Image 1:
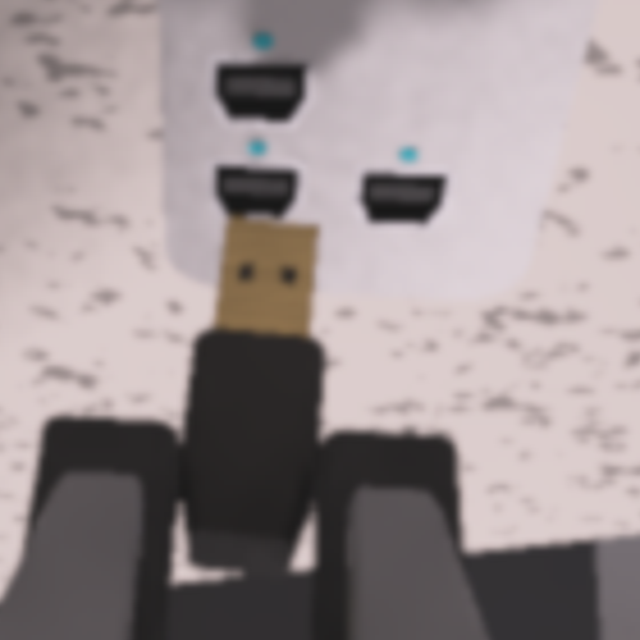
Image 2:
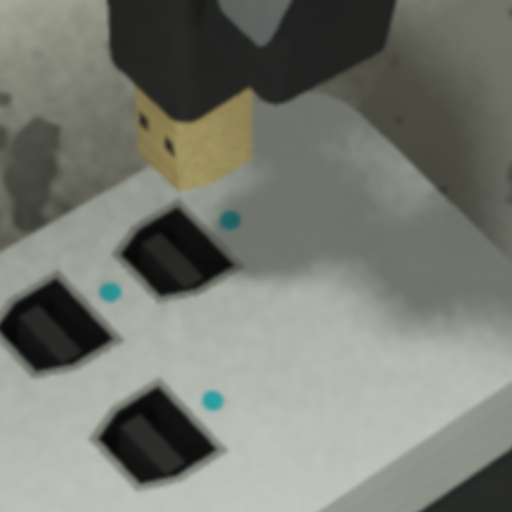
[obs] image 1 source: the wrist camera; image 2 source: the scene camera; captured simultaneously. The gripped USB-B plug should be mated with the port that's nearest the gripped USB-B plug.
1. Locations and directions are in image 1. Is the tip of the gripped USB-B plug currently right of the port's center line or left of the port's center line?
right
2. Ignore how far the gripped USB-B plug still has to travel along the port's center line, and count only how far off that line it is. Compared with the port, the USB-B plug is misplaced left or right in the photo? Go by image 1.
Right
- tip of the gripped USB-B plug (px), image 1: (271, 243)
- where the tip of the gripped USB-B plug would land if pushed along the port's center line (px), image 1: (277, 100)
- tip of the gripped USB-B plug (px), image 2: (191, 152)
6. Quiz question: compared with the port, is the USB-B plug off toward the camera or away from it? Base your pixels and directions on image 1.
Away from it
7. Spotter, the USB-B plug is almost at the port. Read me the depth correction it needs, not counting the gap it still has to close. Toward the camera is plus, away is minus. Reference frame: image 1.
+1.0 mm
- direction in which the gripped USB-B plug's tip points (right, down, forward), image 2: [-0.08, 0.61, 0.79]
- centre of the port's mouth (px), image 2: (173, 255)
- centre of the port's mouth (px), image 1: (260, 92)
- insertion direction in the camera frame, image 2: [-0.18, 0.61, 0.77]
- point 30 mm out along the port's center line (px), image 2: (199, 46)
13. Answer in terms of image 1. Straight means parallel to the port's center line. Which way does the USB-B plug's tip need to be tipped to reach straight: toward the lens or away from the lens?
Away from the lens, by 5°.
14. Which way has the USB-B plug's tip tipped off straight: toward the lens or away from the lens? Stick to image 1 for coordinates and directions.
Toward the lens, by 5°.
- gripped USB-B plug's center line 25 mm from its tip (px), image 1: (244, 503)
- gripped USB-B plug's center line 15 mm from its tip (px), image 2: (187, 43)
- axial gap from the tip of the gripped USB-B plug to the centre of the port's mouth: 17.7 mm
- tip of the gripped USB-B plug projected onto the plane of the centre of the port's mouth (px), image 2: (176, 271)
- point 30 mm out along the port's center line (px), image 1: (248, 350)
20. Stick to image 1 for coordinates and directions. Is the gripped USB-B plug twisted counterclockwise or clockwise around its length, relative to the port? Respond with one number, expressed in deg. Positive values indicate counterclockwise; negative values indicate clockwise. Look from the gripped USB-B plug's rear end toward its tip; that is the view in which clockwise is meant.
0
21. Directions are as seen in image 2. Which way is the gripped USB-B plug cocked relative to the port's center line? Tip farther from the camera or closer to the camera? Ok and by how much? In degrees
farther, 1°
